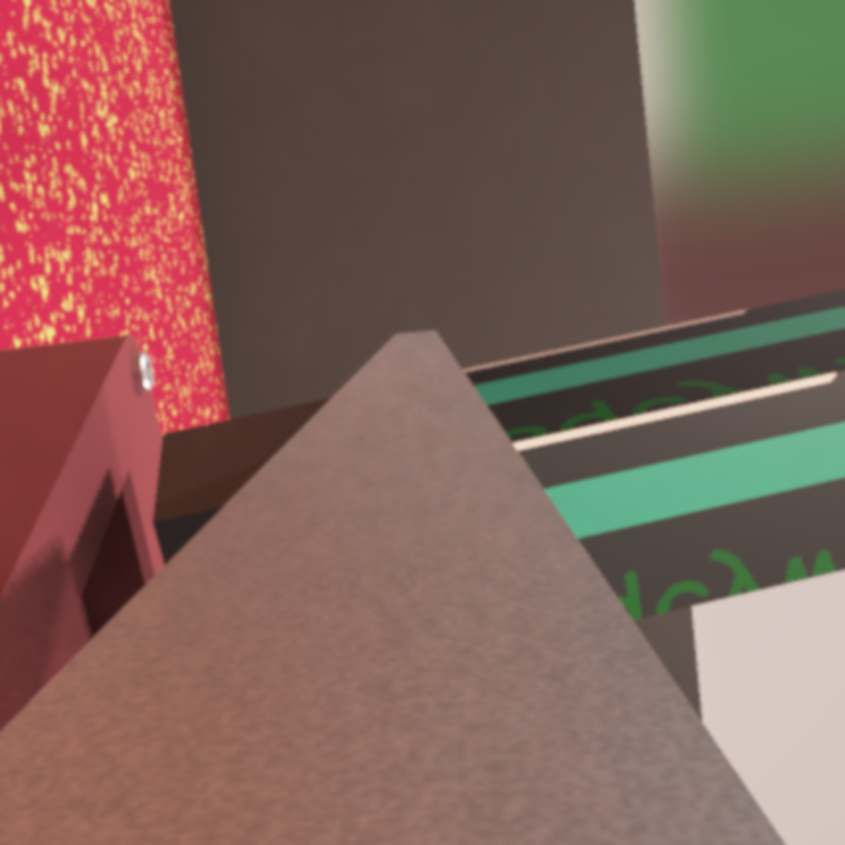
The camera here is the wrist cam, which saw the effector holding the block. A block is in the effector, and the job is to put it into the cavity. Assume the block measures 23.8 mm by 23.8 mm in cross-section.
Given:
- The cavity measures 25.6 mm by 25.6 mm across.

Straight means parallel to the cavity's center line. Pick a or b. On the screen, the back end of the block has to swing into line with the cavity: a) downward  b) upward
a
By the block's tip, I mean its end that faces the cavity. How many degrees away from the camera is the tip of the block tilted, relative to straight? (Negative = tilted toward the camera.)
-4.4°
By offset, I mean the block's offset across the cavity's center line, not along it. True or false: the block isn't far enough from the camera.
True
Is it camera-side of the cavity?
Yes.
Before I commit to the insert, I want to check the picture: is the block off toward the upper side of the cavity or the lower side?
It's off toward the upper side in the picture.
